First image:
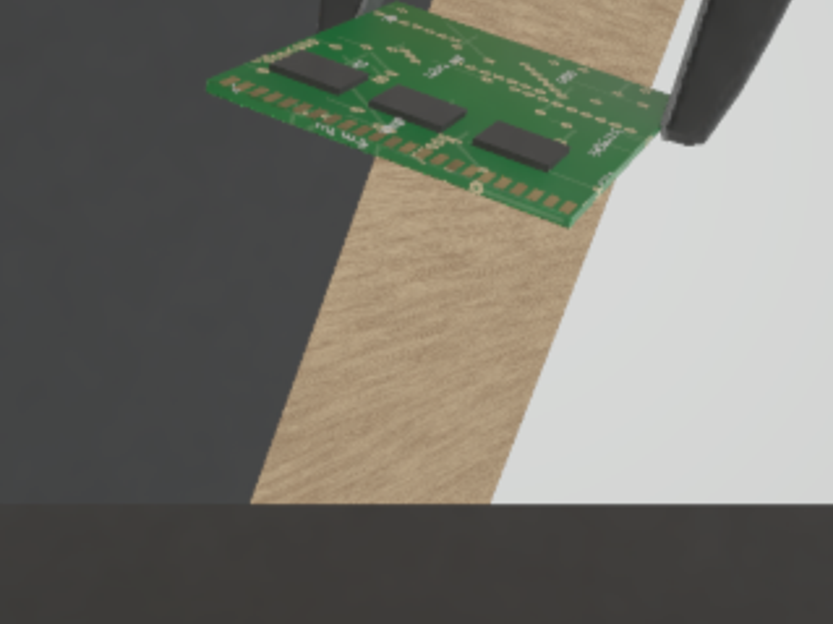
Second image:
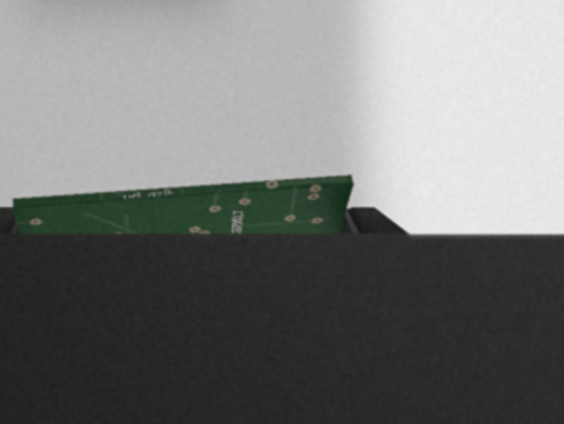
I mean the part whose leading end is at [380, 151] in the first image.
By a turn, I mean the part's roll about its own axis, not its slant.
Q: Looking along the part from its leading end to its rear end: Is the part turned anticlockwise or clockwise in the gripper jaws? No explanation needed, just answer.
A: Clockwise

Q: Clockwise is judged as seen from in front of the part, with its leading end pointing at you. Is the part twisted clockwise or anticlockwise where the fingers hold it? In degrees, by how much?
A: 5° clockwise

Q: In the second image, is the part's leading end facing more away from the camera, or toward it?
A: Away

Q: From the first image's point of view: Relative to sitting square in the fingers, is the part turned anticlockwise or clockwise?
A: Clockwise
